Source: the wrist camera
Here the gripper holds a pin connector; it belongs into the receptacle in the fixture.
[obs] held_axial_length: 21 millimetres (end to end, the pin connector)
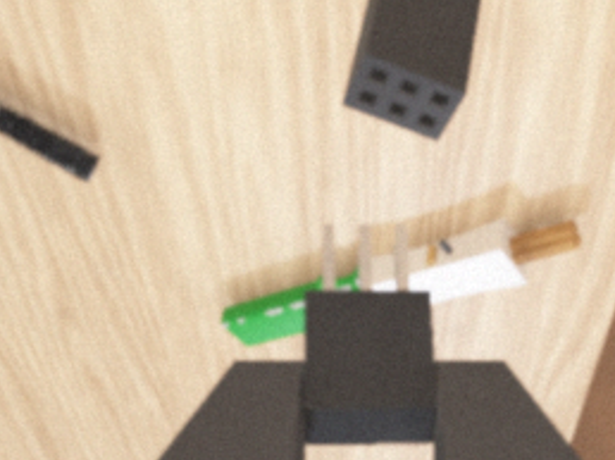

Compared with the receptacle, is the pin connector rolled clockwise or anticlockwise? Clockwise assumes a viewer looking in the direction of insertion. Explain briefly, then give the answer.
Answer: Across its leading end, its midline runs from [323, 237] to [405, 237]
Matched to the receptacle, that would run from [325, 230] to [402, 244]
So it's rolled about 18° anticlockwise
So: anticlockwise
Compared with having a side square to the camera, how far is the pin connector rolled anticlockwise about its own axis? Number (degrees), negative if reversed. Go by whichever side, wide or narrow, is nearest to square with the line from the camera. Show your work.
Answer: Across its leading end, its midline runs from [323, 237] to [405, 237]
Square to the camera, that would run from [323, 238] to [405, 236]
So it's rolled about 2° clockwise
So: -2
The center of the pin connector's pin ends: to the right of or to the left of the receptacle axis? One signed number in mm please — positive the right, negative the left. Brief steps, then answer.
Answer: Leading end at [364, 237], receptacle at [402, 99]
Gap along the axis ≈ 18.5 mm
Pushed straight in, it lands at [392, 104]
Its miss has a component of 9.5 px to the left
Scale that way ≈ 9.33 px/mm
Offset = 9.5 / 9.33 = 1.0 mm
So: -1.0
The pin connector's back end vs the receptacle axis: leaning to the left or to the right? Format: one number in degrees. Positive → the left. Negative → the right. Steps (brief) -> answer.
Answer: Leading end at [364, 237]
20 mm back along its center line: [370, 421]
If it were straight, that would be at [327, 412]
The difference has a component of 43.4 px to the right
At about 11.26 px/mm, that's 43.4 / 11.26 = 3.9 mm
Its back end leans asin(3.9 / 20) = 11° that way, so its leading end points to the left
So: -11
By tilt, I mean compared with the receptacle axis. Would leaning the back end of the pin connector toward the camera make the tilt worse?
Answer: No
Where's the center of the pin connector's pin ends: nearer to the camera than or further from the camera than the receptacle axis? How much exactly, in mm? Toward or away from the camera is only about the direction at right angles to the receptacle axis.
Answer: 1.0 mm further
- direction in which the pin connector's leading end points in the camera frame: [-0.03, -0.88, 0.47]
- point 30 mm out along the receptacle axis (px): [356, 330]
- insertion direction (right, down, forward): [0.16, -0.84, 0.52]
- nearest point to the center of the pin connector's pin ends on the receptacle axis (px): [375, 233]
